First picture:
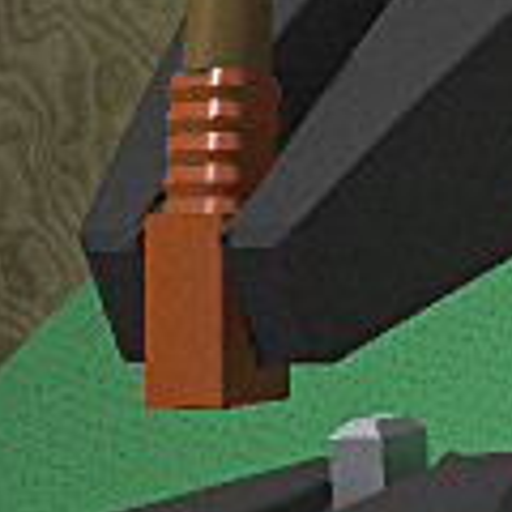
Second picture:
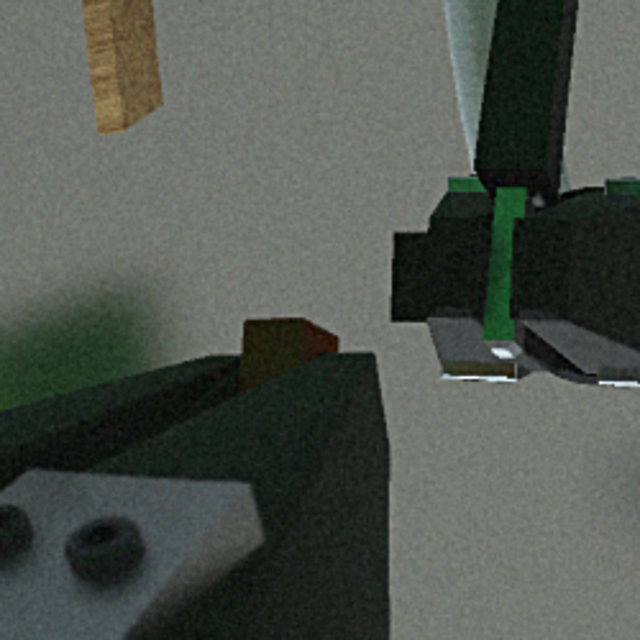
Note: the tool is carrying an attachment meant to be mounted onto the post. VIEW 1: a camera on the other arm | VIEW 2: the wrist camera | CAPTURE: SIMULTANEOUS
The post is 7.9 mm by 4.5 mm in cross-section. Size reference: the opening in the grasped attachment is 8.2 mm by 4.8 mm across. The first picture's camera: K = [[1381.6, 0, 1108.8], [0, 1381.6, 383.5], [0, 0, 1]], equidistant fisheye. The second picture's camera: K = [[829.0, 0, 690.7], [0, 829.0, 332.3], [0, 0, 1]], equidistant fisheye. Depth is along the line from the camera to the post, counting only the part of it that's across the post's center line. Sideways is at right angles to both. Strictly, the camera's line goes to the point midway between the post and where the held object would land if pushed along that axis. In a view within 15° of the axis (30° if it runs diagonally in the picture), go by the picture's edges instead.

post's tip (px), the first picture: (377, 417)
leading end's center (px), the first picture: (219, 403)
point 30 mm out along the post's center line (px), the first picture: (370, 18)
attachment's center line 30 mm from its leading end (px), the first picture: (226, 75)
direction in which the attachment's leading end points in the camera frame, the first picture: [-0.02, 1.00, 0.07]
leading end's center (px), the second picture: (293, 327)
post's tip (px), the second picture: (502, 353)
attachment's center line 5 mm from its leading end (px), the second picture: (290, 364)
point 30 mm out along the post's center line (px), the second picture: (491, 560)
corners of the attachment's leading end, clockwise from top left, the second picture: (242, 318), (304, 316), (341, 336), (283, 338)
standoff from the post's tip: 0.7 mm
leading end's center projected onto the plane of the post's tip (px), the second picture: (293, 323)
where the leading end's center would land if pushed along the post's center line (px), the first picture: (220, 410)

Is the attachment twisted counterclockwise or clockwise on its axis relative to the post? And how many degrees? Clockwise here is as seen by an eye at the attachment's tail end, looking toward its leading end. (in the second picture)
0°

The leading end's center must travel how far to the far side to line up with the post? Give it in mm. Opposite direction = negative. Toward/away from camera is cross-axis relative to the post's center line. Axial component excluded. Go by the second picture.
6.5

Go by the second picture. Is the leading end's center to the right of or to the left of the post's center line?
left

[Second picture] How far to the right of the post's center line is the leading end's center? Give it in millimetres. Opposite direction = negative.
-30.0
